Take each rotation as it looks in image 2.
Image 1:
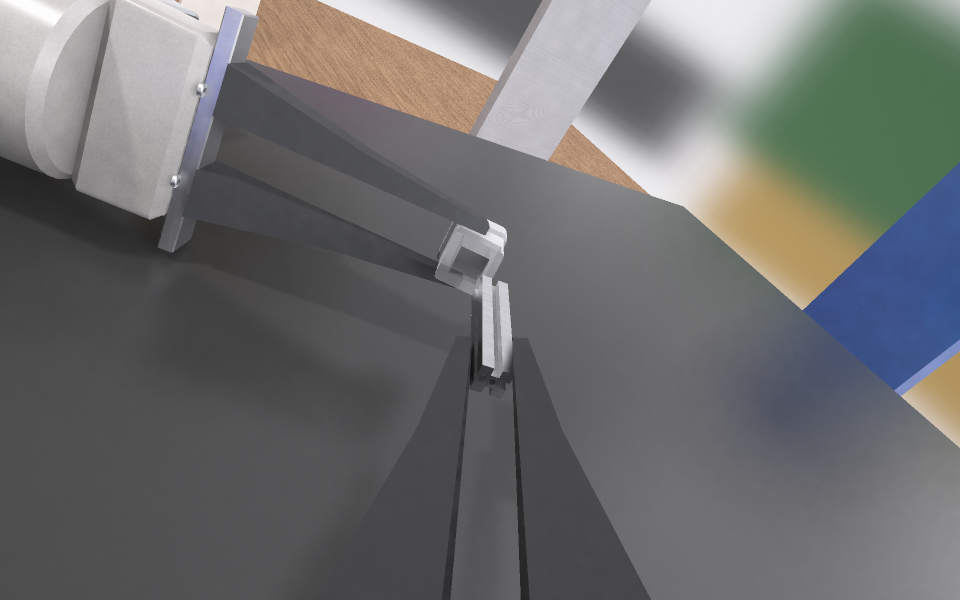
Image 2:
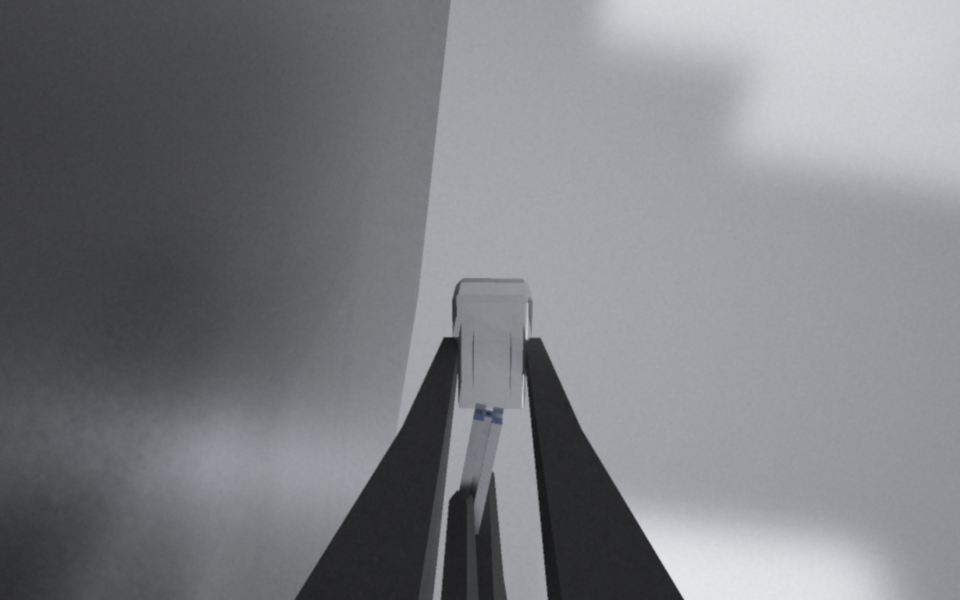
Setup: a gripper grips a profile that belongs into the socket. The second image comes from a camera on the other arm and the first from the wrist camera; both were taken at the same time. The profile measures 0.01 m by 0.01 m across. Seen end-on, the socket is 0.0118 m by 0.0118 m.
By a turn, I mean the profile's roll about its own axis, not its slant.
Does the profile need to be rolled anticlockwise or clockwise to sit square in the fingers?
Clockwise
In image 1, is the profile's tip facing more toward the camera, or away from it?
Away
